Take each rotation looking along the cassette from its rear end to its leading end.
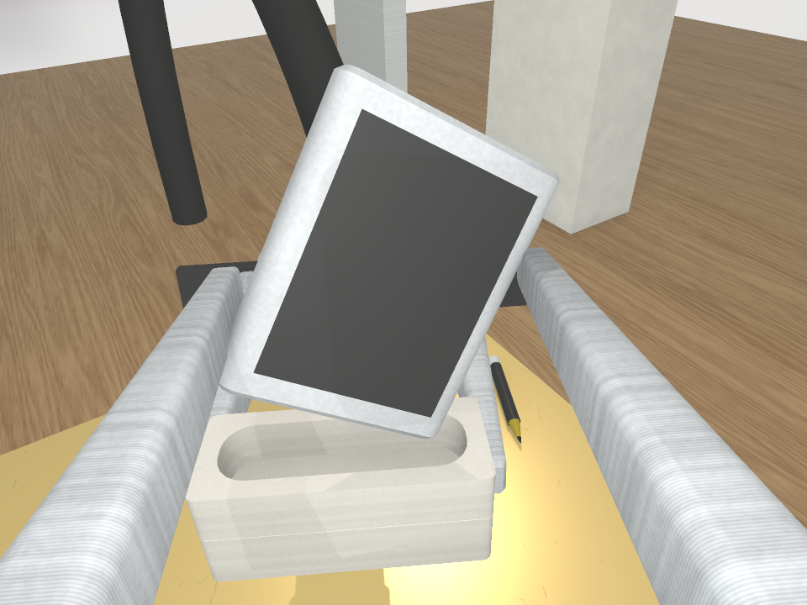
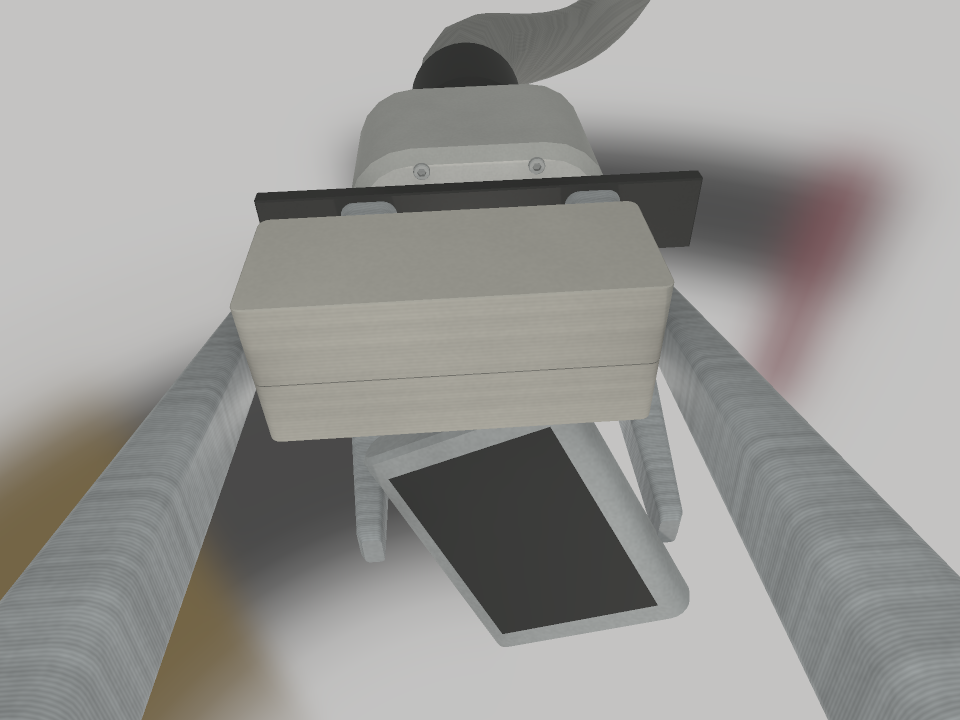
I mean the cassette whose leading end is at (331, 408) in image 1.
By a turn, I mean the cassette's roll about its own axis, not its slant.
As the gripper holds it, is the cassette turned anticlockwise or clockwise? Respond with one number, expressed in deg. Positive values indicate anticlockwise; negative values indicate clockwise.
19
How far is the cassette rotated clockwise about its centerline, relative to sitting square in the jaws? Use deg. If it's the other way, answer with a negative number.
-19
